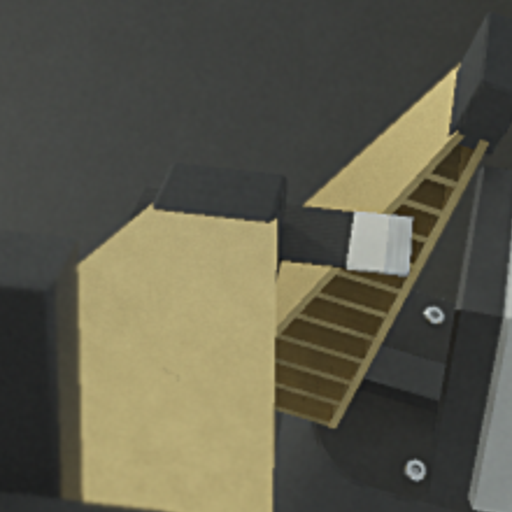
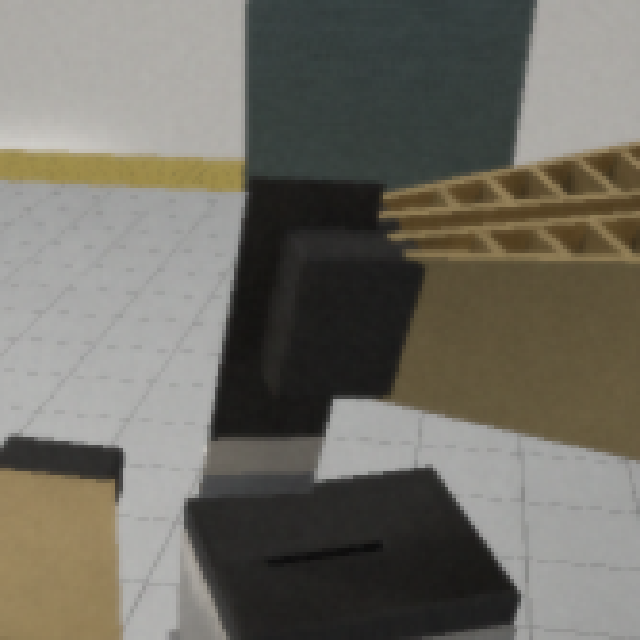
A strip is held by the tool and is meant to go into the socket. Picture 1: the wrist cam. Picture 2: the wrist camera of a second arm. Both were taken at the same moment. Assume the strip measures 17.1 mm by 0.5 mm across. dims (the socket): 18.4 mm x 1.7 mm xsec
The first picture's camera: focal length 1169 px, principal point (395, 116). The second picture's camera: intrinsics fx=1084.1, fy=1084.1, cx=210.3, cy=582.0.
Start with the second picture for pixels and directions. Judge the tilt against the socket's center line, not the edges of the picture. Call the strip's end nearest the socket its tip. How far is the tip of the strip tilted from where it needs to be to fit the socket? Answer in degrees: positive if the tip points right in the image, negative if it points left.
-5°
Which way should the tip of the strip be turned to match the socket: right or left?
Right
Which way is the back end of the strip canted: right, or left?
It's canted right.
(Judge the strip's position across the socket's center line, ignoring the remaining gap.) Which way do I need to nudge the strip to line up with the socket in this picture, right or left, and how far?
Right, 11.4 mm
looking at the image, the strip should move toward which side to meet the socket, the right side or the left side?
the right side
